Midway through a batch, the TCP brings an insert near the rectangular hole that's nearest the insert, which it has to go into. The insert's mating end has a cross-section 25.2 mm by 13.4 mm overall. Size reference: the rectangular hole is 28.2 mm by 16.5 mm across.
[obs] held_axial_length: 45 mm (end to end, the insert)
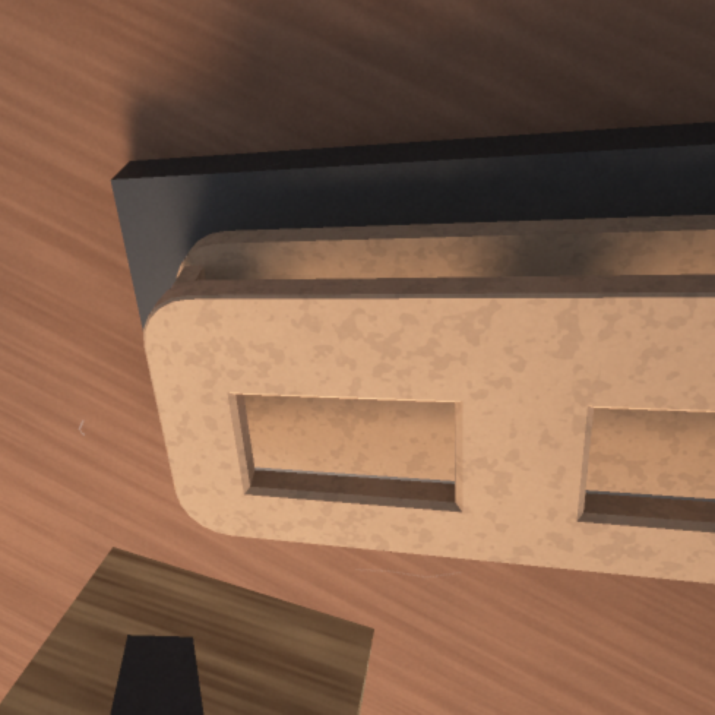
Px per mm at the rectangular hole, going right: 7.7
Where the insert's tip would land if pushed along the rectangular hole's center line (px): (290, 418)
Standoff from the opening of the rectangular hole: 33 mm
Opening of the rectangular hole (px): (344, 452)
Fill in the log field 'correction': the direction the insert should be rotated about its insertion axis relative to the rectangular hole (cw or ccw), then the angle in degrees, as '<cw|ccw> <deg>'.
ccw 9
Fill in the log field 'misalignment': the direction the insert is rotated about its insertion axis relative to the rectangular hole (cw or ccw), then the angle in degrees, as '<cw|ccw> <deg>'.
cw 9
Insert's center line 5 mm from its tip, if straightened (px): (223, 679)
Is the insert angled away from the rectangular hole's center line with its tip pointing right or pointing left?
Right
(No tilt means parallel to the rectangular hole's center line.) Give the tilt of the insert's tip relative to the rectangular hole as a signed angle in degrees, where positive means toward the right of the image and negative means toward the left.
+6°
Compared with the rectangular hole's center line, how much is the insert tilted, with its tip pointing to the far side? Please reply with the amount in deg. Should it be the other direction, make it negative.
8
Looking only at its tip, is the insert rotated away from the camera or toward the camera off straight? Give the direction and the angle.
Away from the camera, 8°
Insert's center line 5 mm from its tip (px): (218, 672)
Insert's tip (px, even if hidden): (235, 632)
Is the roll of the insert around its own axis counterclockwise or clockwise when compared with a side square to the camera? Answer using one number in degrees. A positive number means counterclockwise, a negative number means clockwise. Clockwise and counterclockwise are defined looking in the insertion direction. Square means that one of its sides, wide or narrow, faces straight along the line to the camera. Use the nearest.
14
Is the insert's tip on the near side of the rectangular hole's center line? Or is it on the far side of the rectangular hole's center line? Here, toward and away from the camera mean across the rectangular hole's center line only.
Near side
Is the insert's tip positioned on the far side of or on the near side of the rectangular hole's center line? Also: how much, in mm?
Near side, 4 mm
